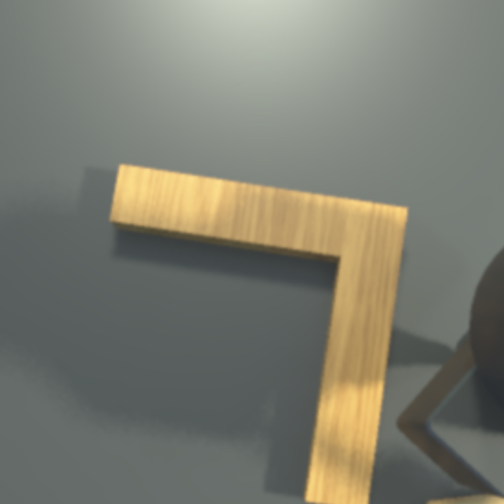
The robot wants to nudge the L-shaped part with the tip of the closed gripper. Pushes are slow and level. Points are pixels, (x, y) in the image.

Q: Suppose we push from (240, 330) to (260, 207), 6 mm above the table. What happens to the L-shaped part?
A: It slides, and turns clockwise by about 10° (seen from above).
